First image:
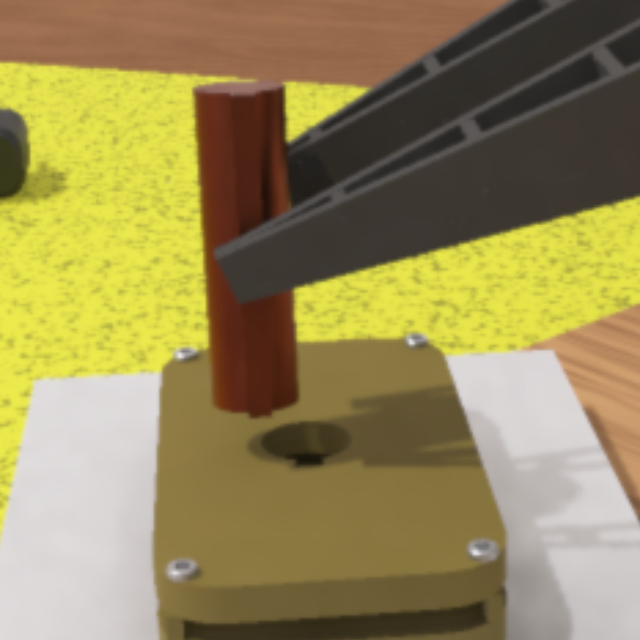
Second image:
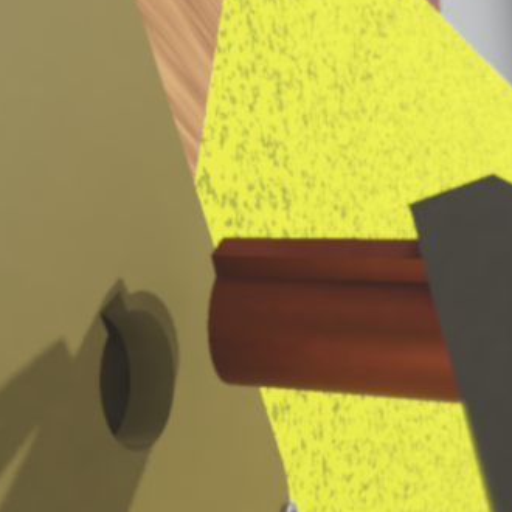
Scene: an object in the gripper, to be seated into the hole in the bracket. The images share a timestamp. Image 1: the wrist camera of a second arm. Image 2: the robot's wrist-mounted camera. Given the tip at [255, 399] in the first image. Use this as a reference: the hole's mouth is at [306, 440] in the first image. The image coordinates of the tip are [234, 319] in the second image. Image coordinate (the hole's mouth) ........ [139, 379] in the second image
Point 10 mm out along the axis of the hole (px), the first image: [304, 394]
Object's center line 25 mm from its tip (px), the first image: [249, 276]
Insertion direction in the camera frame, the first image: [0.03, 0.92, 0.39]
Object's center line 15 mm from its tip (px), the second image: [344, 324]
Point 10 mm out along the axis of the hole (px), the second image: [208, 378]
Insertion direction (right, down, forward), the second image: [-0.89, 0.08, 0.44]
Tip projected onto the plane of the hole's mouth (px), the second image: [164, 322]
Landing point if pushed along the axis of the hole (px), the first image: [258, 448]
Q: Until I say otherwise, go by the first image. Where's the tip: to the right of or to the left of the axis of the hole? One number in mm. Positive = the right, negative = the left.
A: -9.6
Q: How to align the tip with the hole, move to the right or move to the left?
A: Right
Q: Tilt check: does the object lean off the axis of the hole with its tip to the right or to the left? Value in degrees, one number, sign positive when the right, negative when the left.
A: 0
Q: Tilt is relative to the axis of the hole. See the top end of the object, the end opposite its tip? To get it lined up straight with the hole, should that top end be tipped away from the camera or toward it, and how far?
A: Toward the camera, 6 degrees.
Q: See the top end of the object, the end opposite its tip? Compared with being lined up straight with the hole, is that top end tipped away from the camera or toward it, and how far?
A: Away from the camera, 6 degrees.
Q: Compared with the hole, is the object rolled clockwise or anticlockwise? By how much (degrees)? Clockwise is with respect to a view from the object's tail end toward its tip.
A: 3 deg anticlockwise
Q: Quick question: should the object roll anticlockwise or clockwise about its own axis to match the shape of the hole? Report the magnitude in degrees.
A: 3 deg clockwise
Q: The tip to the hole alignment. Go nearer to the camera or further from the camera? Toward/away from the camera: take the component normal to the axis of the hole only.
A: Further
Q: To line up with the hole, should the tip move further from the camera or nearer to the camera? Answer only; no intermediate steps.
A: Further
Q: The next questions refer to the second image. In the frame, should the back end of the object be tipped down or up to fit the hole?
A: up
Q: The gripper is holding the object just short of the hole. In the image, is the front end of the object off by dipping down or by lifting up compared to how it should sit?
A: up
